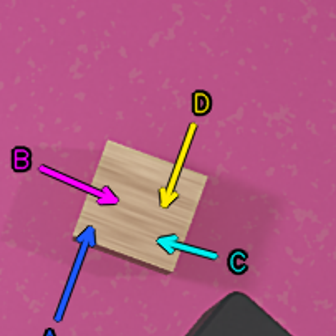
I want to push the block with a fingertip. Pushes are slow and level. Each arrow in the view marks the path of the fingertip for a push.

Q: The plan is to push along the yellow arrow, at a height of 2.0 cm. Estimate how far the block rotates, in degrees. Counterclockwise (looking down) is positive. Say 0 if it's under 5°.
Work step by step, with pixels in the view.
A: The push goes from (193, 125) to (164, 204).
In the view, it goes mostly down.
The center of mass is at (138, 209).
The push's line passes right of the center of mass.
Pushing down, right of the center of mass, turns it clockwise.
Answer: -26
